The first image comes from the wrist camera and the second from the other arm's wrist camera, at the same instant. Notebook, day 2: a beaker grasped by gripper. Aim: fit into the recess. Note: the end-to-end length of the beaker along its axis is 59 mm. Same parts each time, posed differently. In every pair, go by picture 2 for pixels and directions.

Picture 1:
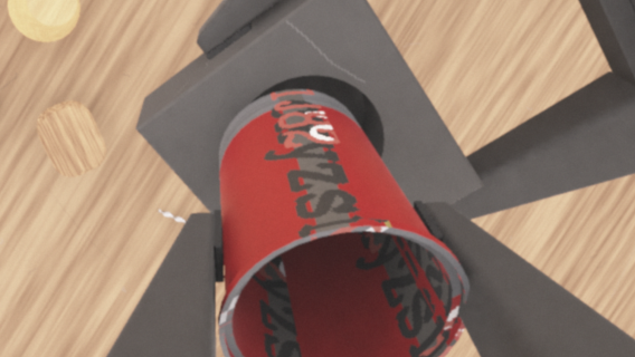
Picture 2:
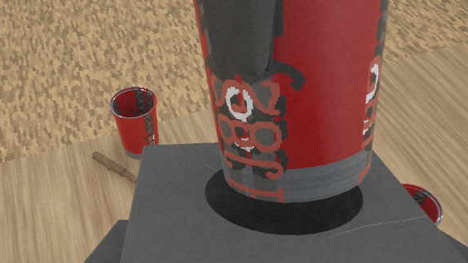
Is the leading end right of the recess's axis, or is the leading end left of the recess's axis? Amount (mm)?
Right, 3 mm
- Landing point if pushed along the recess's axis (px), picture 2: (292,182)
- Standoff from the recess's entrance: 5 mm

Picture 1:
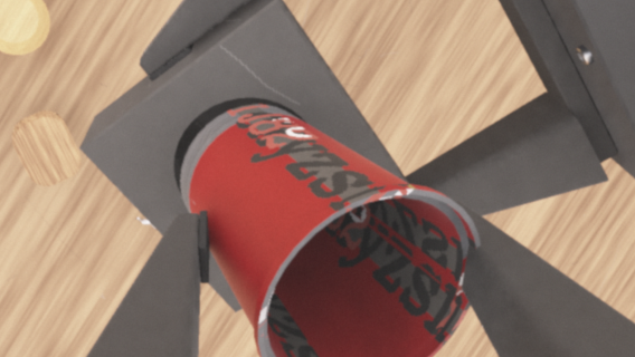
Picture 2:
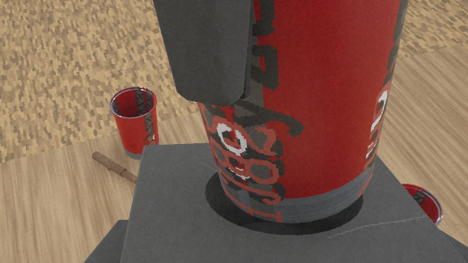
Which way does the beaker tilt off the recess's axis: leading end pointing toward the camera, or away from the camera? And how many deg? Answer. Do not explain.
Away, 18°
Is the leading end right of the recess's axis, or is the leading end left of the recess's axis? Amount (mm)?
Right, 2 mm
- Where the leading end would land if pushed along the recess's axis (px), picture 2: (290,192)
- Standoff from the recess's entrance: 8 mm
